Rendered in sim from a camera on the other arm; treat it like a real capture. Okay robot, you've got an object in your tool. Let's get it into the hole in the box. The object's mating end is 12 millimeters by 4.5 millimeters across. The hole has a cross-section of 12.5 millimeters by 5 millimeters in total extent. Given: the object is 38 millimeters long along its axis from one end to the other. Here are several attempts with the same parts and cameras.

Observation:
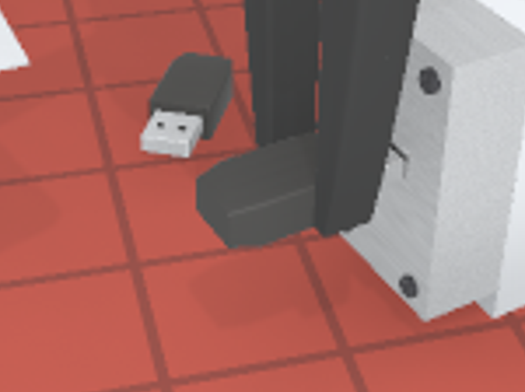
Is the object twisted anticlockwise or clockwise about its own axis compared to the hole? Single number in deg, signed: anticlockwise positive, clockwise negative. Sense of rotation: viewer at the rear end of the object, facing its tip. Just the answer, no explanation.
0
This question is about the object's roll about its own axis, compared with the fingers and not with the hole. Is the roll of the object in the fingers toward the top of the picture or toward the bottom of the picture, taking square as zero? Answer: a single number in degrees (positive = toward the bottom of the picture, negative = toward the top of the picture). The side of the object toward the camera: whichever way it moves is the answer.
0
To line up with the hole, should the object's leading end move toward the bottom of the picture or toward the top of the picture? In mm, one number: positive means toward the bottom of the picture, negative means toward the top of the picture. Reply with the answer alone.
-0.1
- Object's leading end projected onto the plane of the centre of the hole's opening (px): (389, 152)

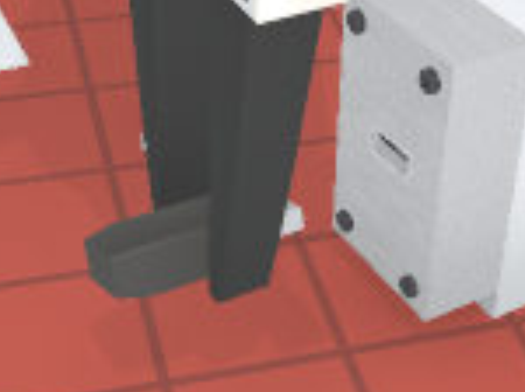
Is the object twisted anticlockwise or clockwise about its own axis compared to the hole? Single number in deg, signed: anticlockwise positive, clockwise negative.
19
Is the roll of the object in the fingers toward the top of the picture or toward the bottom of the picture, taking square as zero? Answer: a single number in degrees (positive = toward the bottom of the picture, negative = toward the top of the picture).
-23
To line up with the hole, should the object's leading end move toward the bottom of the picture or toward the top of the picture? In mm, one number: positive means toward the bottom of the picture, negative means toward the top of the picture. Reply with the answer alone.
-4.5
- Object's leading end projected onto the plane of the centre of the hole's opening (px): (387, 176)

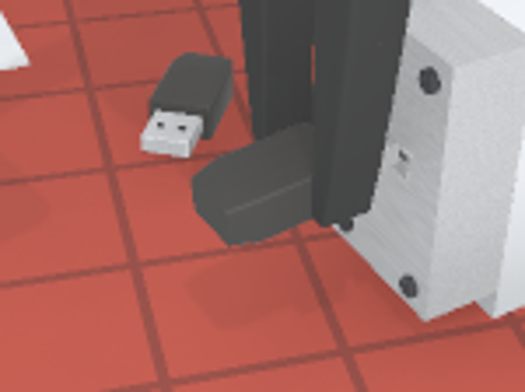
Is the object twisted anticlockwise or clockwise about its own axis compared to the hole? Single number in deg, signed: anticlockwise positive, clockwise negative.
1
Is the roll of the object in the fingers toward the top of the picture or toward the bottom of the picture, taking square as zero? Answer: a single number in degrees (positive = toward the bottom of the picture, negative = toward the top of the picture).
0
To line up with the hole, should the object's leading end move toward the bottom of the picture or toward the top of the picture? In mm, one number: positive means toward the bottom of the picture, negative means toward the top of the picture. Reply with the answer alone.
2.9
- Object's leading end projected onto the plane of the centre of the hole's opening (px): (388, 136)

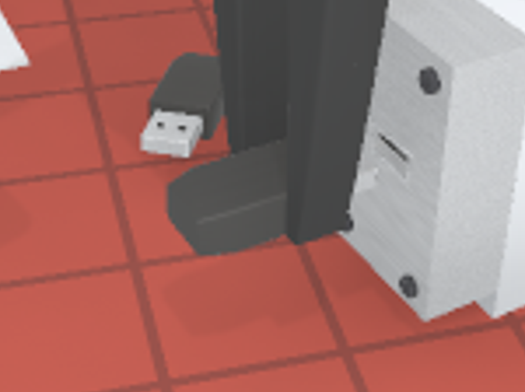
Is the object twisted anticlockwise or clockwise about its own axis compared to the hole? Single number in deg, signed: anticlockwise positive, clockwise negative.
0
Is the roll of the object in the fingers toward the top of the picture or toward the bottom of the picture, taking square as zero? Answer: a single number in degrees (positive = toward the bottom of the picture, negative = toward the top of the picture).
0
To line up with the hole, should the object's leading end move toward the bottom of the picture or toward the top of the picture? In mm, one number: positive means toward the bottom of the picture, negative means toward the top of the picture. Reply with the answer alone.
0.0
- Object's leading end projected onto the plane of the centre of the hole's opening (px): (389, 151)

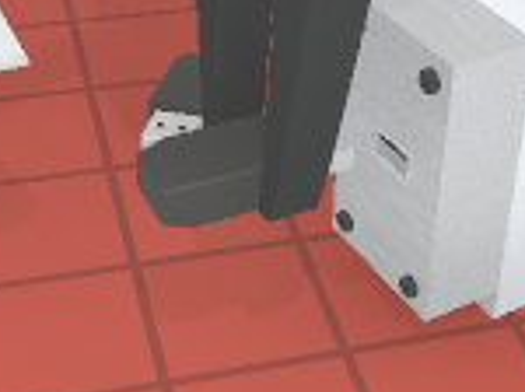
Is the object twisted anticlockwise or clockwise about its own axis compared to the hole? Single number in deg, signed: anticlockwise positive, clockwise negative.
-1
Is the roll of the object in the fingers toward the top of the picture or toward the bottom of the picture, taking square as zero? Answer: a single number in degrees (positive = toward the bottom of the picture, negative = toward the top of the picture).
0
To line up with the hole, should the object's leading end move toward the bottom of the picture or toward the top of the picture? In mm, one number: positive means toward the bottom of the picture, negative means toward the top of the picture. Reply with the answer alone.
4.9
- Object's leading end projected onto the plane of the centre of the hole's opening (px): (386, 126)

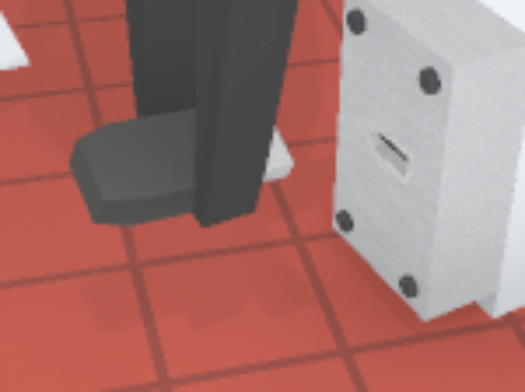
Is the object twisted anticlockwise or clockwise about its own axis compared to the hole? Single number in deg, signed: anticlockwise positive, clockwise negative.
-25
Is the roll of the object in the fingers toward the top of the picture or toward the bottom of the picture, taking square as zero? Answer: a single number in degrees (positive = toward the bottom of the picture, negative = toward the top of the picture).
21
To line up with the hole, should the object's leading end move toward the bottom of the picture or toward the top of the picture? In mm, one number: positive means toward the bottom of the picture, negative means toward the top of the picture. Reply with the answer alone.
7.8
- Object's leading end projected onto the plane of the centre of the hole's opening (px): (379, 112)

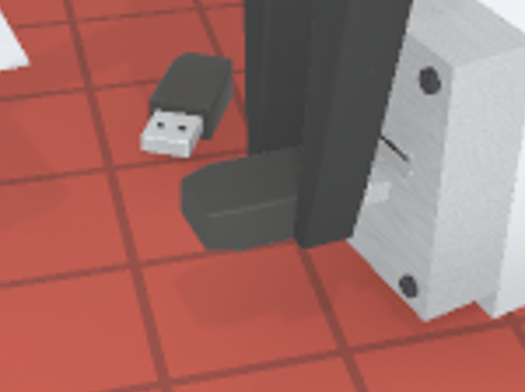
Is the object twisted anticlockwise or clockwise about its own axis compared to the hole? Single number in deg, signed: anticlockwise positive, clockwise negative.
0
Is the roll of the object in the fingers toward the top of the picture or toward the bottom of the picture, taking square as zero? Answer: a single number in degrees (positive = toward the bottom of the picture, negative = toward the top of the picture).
0
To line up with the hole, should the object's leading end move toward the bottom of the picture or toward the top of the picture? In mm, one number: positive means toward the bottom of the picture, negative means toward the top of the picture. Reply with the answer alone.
-3.3
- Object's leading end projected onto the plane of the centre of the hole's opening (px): (388, 169)

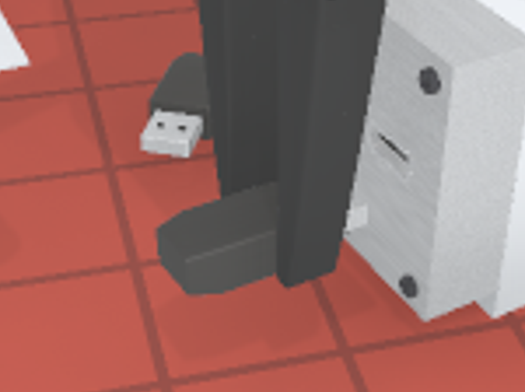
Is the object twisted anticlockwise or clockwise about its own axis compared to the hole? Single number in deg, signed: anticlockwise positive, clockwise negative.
7
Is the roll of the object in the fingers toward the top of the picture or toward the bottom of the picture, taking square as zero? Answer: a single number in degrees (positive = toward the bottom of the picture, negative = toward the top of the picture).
-7
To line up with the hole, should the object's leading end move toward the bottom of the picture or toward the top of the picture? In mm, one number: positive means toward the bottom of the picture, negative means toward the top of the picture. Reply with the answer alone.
-6.8
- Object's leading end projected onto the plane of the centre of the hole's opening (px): (394, 186)
